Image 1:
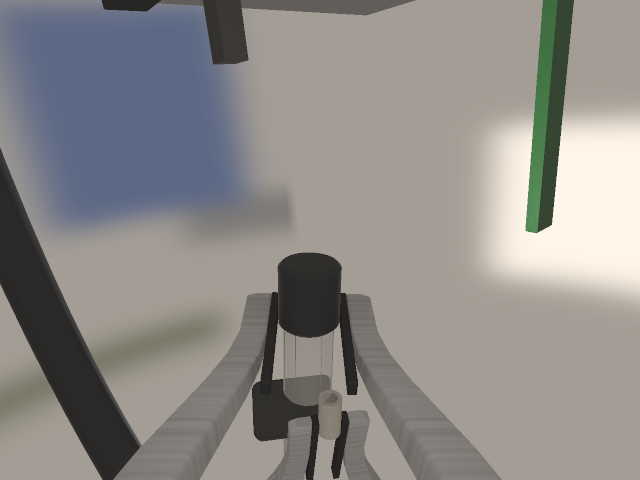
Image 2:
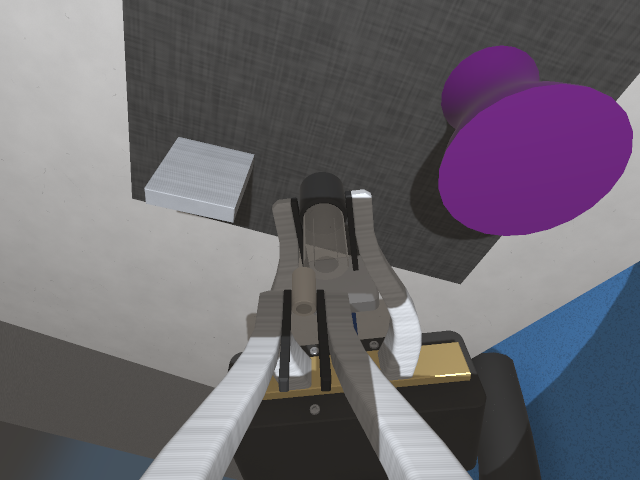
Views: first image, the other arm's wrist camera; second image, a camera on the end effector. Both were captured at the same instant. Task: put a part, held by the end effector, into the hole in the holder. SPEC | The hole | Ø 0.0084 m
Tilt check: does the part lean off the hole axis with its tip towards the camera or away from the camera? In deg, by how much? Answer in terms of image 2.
0°
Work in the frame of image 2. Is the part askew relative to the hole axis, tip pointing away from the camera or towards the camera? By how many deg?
0°
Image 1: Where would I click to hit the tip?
(330, 397)
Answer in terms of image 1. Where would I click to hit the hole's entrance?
(307, 388)
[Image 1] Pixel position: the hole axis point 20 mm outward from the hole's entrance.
(306, 437)
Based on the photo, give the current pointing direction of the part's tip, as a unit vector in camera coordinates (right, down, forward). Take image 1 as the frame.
[0.03, -0.95, -0.32]
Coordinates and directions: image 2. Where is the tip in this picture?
(303, 275)
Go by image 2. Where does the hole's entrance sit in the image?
(326, 264)
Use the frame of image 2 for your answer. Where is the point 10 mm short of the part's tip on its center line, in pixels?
(304, 298)
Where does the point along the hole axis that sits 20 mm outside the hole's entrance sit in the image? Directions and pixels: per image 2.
(329, 312)
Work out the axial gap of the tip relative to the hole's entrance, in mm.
4.7
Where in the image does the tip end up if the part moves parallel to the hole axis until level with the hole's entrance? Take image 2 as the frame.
(303, 264)
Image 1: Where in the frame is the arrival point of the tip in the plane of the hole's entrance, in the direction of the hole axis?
(330, 386)
